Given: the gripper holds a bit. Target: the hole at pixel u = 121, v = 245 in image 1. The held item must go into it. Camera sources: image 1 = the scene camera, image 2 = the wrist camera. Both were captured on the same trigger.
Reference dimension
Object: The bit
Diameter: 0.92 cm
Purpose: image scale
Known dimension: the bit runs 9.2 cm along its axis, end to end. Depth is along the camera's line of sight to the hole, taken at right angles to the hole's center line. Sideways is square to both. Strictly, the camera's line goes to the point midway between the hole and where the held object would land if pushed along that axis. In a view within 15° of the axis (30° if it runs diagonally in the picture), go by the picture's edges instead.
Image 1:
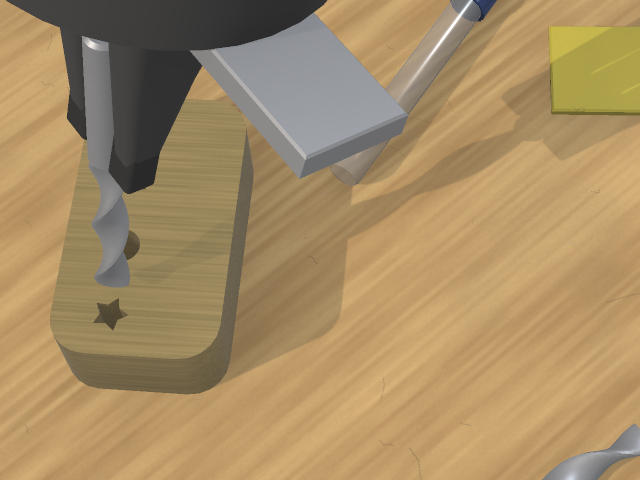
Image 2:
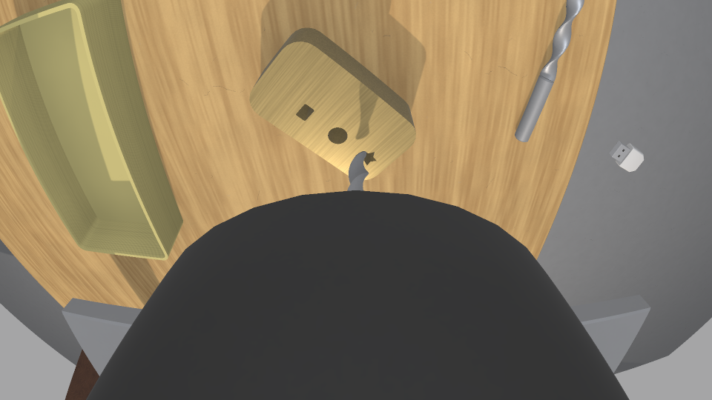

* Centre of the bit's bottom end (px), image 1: (112, 280)
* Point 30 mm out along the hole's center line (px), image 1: (101, 189)
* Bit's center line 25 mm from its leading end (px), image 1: (110, 223)
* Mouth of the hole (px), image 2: (337, 135)
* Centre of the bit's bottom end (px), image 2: (359, 157)
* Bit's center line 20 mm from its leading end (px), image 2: (358, 176)
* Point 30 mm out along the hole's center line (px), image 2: (334, 173)
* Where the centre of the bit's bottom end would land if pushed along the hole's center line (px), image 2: (359, 150)
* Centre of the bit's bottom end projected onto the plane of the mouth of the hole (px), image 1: (116, 291)
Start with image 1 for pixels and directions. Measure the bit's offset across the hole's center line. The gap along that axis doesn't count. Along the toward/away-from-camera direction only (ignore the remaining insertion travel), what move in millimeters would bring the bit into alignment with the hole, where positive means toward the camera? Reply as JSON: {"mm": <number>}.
{"mm": -13}
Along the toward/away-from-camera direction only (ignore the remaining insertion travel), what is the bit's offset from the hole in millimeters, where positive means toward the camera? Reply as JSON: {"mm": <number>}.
{"mm": 13}
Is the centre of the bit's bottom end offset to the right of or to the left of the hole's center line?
Left
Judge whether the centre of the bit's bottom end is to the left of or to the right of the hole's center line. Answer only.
Left
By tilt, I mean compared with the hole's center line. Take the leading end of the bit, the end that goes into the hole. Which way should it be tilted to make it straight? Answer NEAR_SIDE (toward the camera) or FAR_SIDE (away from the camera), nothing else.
FAR_SIDE
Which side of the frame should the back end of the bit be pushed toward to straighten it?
Left
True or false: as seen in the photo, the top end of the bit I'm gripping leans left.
False
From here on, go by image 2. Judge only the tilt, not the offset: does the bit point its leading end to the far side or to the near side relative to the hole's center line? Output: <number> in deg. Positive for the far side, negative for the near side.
11.3
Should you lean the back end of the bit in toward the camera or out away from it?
away
